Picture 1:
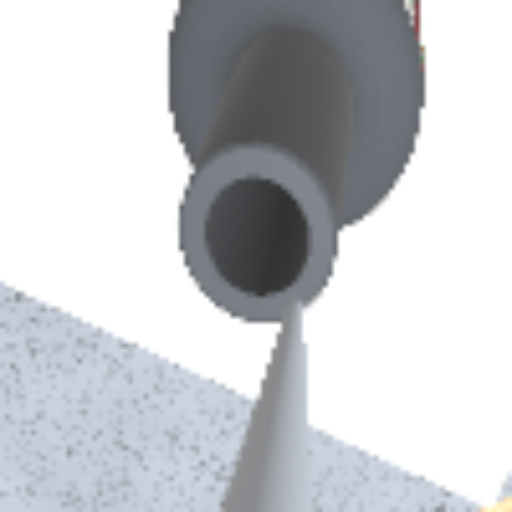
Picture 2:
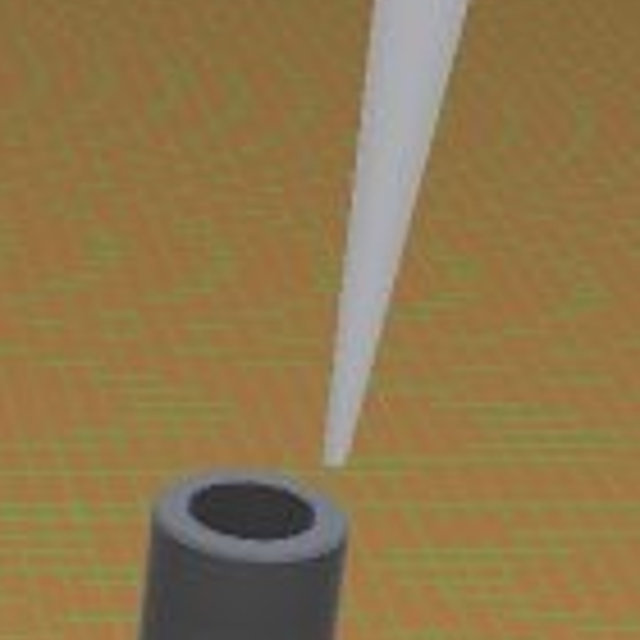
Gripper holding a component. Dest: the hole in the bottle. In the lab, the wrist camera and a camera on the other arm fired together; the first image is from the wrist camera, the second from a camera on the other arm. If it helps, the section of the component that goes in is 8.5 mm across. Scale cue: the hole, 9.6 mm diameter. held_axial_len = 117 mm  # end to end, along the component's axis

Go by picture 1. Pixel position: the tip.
(295, 308)
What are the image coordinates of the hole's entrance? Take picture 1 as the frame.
(257, 238)
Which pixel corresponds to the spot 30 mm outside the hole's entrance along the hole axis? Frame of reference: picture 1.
(227, 354)
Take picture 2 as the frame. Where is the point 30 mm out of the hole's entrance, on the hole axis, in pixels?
(296, 134)
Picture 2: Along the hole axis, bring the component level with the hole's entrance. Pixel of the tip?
(327, 512)
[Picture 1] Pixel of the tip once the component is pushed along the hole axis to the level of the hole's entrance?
(297, 293)
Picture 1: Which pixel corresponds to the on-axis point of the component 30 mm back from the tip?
(275, 461)
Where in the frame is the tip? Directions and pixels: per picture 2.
(334, 460)
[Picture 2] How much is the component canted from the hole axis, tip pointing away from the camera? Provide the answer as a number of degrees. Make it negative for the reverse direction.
1.4
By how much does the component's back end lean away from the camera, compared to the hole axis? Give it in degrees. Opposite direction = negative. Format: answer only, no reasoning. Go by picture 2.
-1.4
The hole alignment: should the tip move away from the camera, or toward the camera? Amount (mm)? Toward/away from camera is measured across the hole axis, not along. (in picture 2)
toward, 1 mm
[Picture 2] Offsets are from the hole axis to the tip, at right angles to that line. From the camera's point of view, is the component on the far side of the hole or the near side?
The far side
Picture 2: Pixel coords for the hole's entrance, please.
(252, 511)
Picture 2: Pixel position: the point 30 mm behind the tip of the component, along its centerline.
(404, 89)
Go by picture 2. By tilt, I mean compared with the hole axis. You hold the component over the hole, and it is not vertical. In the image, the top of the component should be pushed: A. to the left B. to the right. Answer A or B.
A
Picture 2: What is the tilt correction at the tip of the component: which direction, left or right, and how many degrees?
Right, 3.1°
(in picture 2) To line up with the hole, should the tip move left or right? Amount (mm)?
left, 6 mm
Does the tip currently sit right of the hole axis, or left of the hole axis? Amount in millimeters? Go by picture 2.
right, 6 mm
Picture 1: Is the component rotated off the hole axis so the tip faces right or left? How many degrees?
left, 1.1 deg
